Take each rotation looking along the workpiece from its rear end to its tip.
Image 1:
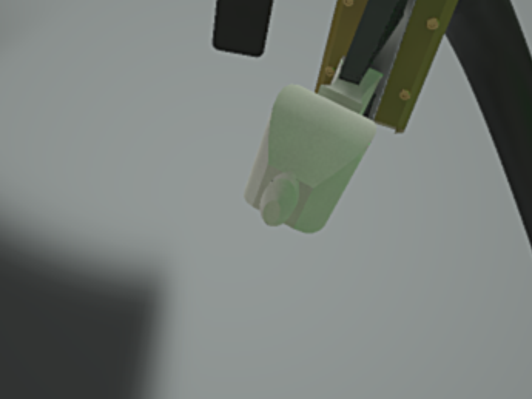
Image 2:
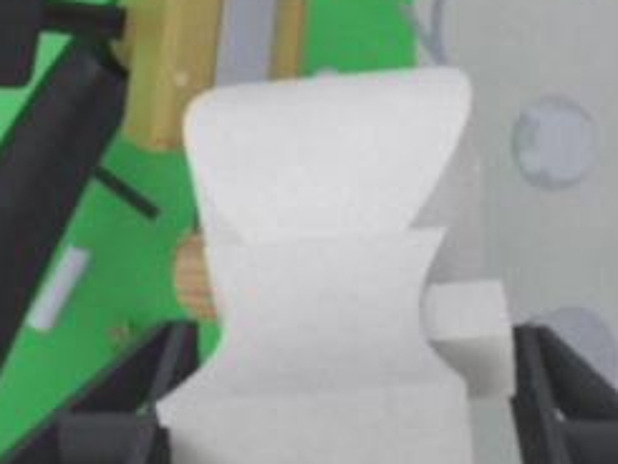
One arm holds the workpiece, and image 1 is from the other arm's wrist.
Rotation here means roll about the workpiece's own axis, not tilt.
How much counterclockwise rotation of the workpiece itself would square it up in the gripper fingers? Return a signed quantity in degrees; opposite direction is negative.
-8
